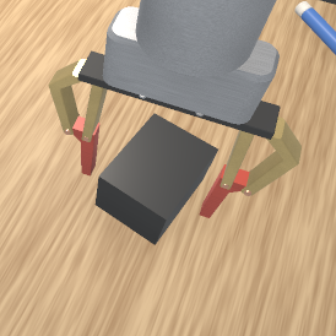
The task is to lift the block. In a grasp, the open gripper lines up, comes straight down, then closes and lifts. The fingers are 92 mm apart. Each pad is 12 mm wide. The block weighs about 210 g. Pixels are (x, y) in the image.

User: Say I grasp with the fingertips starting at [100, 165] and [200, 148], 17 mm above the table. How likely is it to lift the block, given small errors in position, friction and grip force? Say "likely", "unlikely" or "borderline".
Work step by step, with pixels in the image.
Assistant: Way in: clear.
The fingers overlap it by 30 mm from their tips.
They meet a corner or a slope.
That's too steep for friction to hold.
Answer: unlikely
